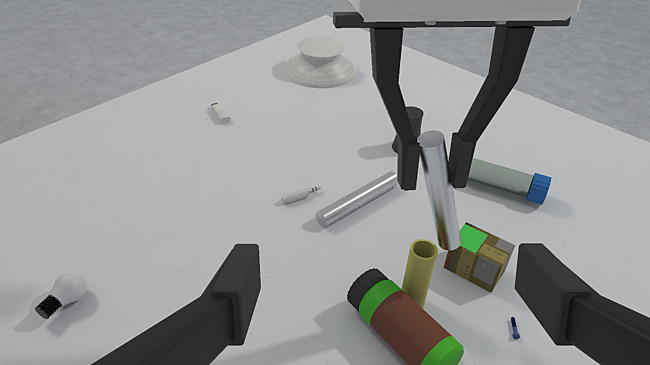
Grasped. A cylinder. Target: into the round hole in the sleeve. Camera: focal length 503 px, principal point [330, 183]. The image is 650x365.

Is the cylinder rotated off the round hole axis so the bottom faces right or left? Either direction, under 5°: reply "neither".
right
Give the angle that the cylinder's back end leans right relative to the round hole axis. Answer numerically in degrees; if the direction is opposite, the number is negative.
-16
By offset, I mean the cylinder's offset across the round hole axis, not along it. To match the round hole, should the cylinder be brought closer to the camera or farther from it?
Closer
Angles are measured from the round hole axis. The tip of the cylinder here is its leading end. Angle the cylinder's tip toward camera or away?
toward
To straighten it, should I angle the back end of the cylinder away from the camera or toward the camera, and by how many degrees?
Away from the camera, 8 degrees
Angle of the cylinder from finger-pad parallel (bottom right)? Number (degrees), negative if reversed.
+18
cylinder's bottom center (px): [449, 241]
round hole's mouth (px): [424, 249]
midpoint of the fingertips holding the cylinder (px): [431, 183]
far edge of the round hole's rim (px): [426, 241]
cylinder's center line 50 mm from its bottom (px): [439, 188]
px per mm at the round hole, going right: 1.5
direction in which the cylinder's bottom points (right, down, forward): [0.27, 0.71, 0.65]
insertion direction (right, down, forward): [-0.04, 0.76, 0.65]
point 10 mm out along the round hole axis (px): [426, 238]
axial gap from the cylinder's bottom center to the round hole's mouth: 8 mm
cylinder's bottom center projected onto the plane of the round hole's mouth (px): [447, 249]
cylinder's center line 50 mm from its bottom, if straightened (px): [465, 184]
